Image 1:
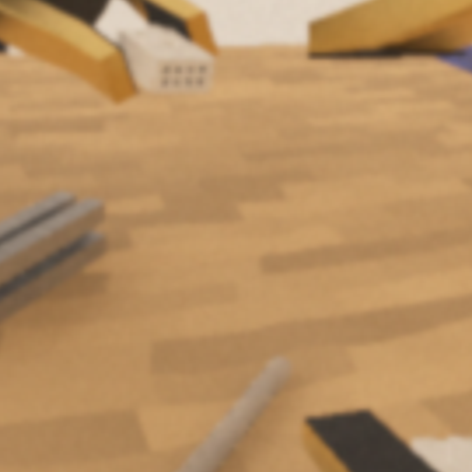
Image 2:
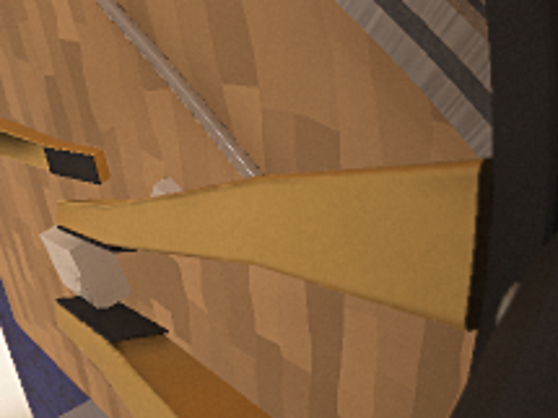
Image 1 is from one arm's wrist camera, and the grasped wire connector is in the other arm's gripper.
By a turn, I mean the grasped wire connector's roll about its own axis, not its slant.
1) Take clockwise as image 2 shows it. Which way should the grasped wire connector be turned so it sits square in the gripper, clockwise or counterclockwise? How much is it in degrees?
26° clockwise

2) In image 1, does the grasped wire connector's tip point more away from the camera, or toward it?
Toward

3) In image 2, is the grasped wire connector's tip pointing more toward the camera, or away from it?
Away
